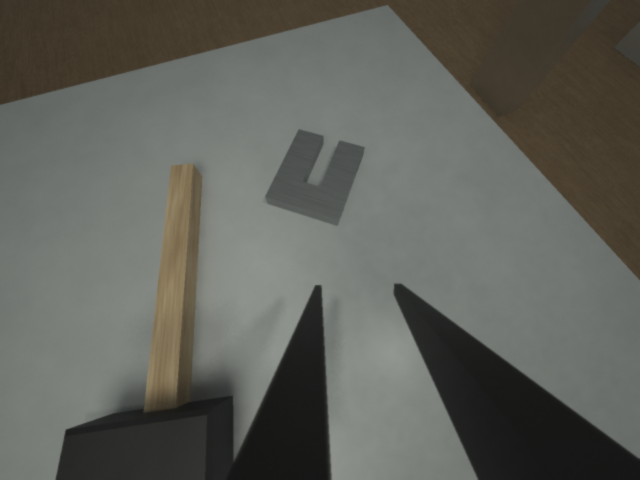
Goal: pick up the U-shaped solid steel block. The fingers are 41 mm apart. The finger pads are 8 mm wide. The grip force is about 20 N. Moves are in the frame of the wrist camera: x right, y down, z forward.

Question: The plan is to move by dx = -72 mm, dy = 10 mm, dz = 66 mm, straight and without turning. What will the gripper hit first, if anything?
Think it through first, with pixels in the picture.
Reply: Path of the gripper's tip: (357, 289) to (258, 285)
Height above the table: 88 mm to 24 mm
Nothing is in the way.
Answer: Nothing
